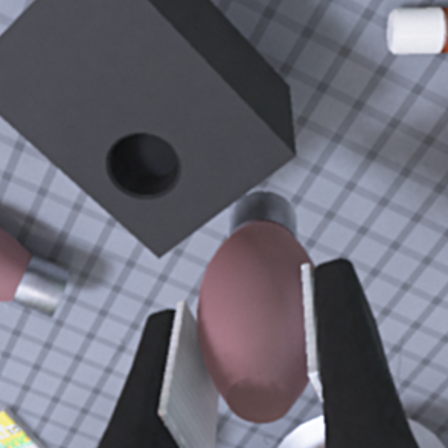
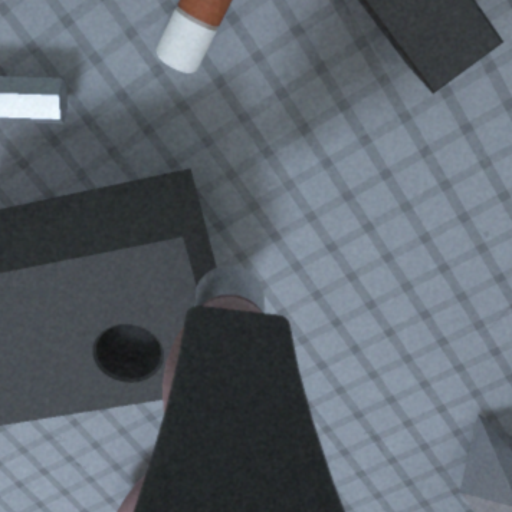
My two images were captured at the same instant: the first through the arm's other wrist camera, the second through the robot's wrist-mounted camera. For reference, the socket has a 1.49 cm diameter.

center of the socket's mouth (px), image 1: x=143, y=166
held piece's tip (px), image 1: x=263, y=218
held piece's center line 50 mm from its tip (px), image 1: x=259, y=387
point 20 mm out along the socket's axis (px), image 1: x=128, y=216
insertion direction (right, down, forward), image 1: [0.07, -0.47, 0.88]
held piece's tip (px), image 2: x=229, y=293
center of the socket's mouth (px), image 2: x=128, y=353
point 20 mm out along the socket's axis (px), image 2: x=116, y=412
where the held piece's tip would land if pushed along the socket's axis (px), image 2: x=229, y=291
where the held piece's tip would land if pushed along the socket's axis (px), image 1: x=263, y=216
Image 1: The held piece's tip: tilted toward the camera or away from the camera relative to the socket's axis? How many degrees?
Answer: 0 deg
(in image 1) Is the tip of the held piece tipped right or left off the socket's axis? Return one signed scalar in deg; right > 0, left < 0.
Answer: +1
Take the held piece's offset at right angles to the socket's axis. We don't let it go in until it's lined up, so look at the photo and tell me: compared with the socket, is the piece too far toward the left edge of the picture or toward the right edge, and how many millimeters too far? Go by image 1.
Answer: Toward the right edge, 27.1 mm
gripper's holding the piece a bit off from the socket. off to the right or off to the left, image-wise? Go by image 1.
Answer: to the right
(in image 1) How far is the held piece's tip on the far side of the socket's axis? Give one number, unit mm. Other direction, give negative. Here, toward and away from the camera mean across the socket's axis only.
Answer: +8.2
